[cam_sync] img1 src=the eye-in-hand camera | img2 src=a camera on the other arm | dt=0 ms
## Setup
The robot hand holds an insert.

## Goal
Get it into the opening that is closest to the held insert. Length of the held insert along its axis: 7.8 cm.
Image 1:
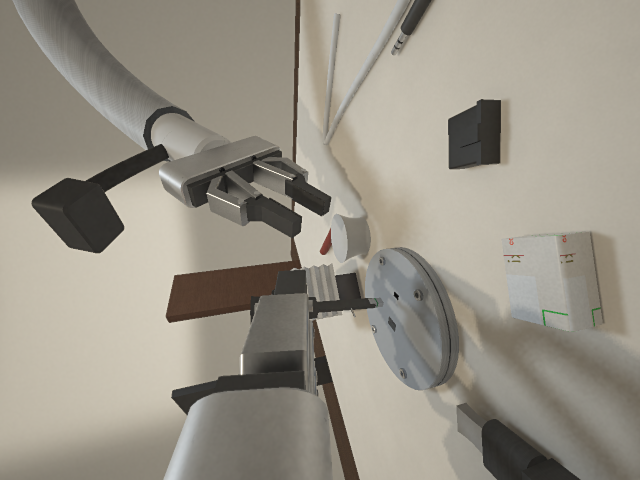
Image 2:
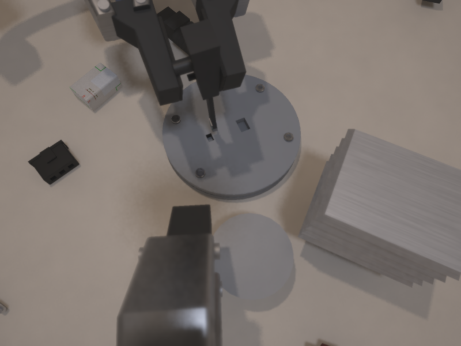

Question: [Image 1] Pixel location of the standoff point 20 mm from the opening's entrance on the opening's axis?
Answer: (366, 301)
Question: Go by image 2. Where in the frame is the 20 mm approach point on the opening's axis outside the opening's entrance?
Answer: (208, 120)
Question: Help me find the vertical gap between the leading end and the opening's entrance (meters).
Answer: 0.010
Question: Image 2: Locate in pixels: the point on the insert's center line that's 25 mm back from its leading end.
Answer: (210, 106)
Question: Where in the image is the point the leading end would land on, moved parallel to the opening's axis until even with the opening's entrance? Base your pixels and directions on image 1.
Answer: (395, 299)
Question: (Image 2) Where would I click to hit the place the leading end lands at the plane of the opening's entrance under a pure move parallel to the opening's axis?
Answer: (214, 135)
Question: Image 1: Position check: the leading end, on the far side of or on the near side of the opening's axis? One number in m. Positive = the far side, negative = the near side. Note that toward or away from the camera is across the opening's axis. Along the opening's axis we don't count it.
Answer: 0.002
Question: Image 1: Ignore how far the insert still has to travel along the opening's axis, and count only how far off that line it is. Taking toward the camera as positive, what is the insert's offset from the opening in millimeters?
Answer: -2 mm
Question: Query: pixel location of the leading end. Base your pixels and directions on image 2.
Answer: (213, 127)
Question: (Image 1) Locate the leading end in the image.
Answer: (381, 302)
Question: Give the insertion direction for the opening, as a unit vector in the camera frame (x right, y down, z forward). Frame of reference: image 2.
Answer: [-0.02, 0.38, 0.92]
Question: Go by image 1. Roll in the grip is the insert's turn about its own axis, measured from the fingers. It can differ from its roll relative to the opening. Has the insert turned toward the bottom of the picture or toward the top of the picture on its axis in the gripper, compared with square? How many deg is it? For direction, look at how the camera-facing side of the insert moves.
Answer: Unclear from this view: somewhere between 20° up and 11° down. I'd look again from closer, or from another side.
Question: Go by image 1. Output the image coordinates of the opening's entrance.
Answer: (396, 295)
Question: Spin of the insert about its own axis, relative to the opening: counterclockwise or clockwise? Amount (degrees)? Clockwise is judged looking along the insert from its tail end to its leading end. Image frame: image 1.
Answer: Can't tell exactly from this view: somewhere between 31° clockwise and 0°. A closer look or another angle would help.
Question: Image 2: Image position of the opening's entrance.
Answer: (209, 137)
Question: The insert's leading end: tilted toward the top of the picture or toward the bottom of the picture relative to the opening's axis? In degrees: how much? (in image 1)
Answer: 5° down
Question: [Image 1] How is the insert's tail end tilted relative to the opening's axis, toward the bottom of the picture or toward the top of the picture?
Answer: Up
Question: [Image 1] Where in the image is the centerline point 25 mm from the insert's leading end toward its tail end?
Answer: (343, 305)
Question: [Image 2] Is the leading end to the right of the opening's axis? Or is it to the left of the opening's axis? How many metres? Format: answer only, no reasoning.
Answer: 0.003 m right
